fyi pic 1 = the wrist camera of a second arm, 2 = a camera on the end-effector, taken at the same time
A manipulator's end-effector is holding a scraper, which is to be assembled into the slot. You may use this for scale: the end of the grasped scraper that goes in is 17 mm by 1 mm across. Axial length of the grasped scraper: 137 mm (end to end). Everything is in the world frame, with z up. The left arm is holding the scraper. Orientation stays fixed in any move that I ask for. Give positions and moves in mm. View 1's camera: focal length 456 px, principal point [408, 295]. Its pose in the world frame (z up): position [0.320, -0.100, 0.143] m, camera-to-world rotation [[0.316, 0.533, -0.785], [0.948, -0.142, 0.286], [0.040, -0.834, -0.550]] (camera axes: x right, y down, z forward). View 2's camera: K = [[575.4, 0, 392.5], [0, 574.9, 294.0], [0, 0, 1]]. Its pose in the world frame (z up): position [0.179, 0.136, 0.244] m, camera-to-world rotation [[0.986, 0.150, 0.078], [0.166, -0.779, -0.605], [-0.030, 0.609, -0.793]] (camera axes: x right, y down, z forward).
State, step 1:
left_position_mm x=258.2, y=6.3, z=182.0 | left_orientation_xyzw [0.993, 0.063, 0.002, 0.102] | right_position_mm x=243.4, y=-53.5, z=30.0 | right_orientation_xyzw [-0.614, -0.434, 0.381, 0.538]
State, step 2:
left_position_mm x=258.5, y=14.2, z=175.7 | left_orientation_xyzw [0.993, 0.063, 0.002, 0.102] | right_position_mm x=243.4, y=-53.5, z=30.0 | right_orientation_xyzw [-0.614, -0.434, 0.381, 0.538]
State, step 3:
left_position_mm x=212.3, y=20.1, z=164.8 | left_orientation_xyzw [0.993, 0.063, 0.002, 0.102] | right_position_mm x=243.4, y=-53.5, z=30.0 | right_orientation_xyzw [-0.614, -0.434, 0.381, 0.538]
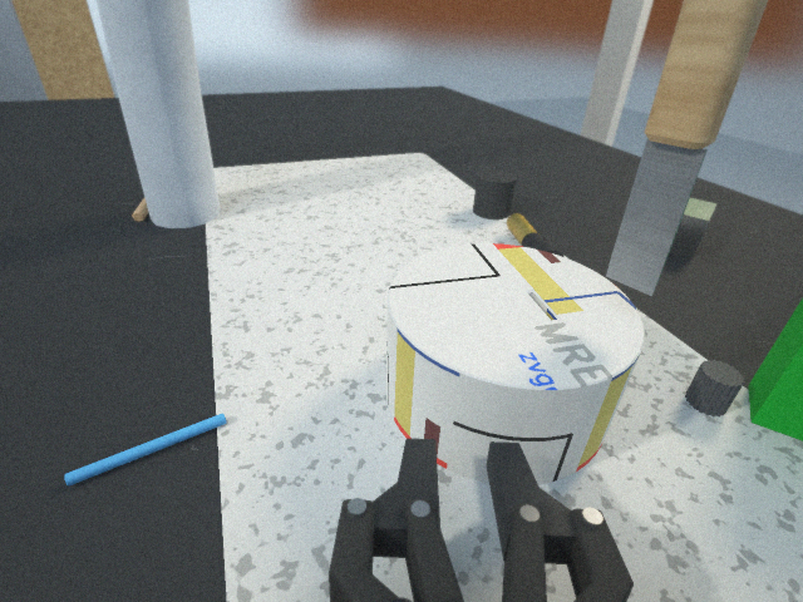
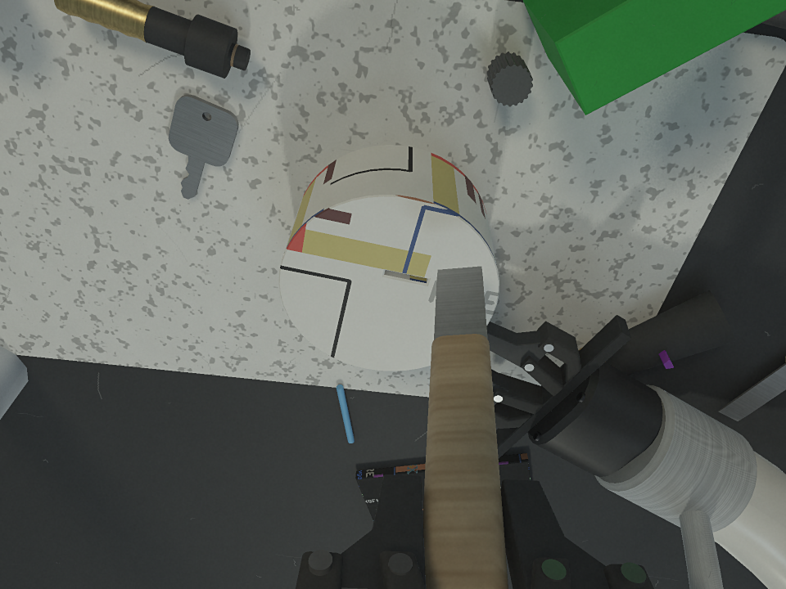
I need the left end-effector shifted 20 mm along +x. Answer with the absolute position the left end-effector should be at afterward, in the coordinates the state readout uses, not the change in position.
x=232.3, y=20.1, z=164.8

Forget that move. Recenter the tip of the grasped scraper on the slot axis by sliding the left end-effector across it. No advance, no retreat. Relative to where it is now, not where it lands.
x=-17.4, y=-19.3, z=0.0

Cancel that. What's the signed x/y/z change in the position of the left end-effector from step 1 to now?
x=-45.9, y=13.8, z=-17.2

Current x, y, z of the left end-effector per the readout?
x=212.3, y=20.1, z=164.8
